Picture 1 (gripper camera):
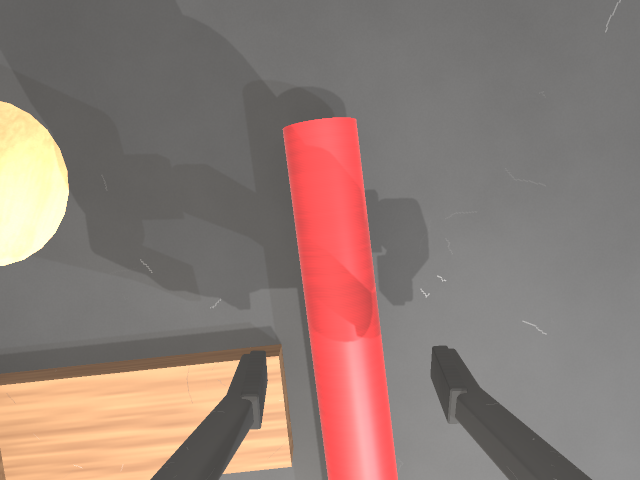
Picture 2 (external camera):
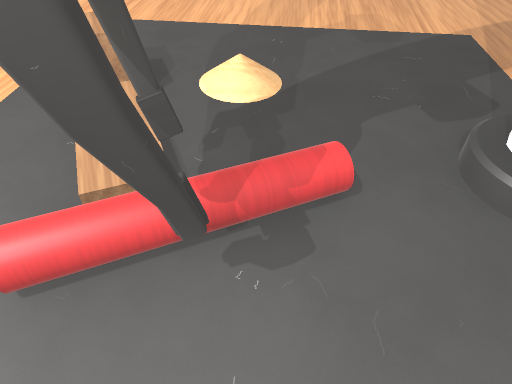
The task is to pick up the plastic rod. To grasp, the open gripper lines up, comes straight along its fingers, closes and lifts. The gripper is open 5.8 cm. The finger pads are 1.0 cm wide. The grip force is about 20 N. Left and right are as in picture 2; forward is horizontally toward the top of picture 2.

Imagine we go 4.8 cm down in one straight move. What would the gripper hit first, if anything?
The stepped wooden block

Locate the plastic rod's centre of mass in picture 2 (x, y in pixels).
[192, 206]
